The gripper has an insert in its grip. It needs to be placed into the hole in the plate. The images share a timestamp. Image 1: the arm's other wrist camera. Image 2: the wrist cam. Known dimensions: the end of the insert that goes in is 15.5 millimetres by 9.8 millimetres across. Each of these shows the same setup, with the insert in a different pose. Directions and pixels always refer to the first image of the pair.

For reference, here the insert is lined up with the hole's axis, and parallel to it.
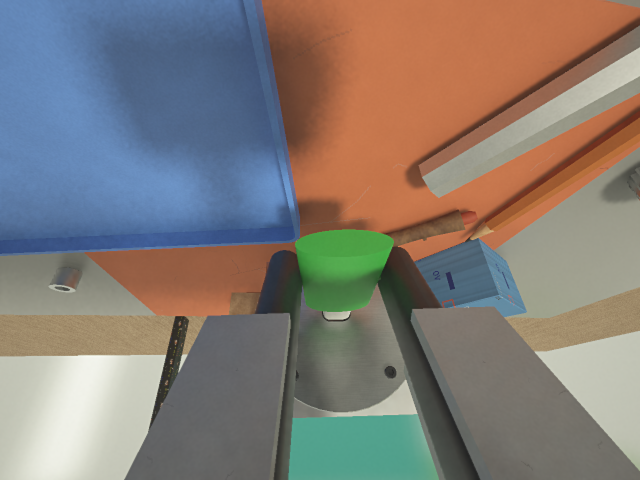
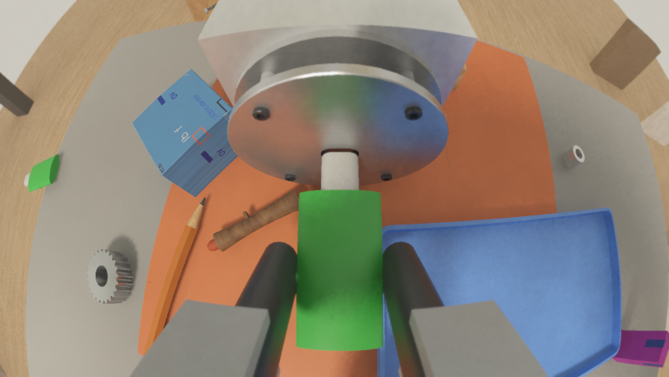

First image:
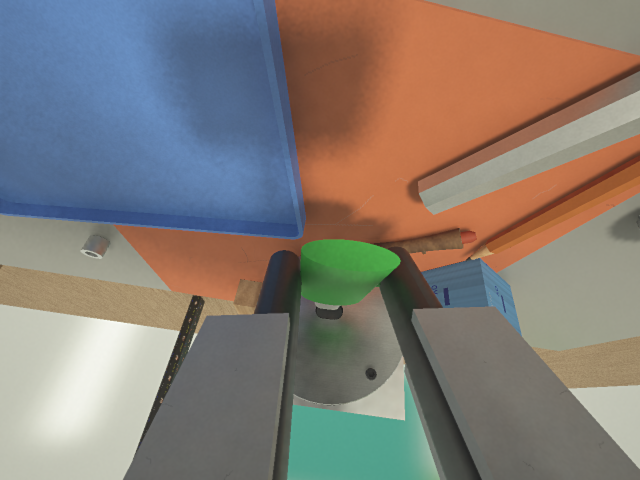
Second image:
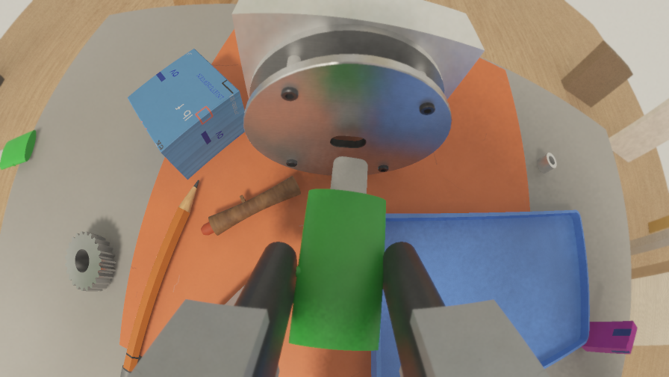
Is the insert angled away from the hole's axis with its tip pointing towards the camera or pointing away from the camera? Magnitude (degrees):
Away, 7 degrees
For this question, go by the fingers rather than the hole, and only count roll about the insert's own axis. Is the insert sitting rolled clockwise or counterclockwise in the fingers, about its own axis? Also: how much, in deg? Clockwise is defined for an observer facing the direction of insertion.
Clockwise, 7 degrees
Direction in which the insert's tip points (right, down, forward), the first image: [-0.08, 0.39, 0.92]

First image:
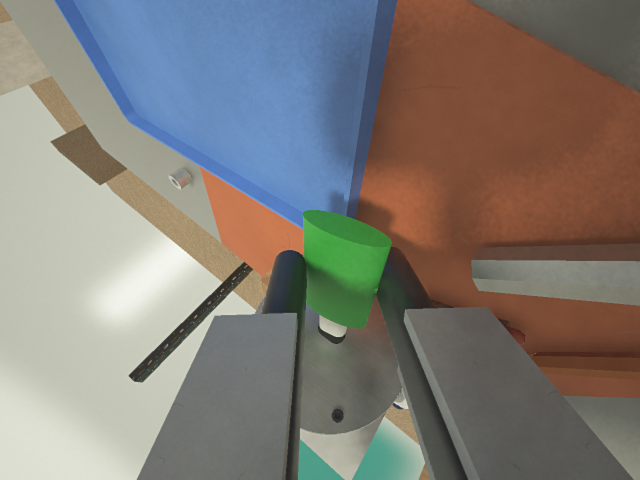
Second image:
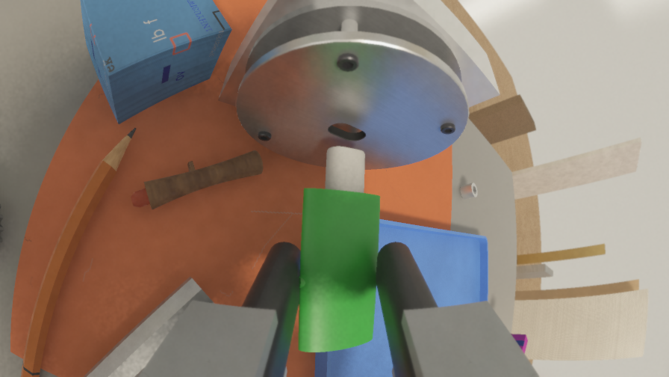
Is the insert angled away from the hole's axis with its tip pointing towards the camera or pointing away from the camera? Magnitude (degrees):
Towards, 8 degrees
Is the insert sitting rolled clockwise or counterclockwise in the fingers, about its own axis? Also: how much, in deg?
Clockwise, 28 degrees
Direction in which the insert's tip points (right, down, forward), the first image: [-0.02, 0.67, 0.74]
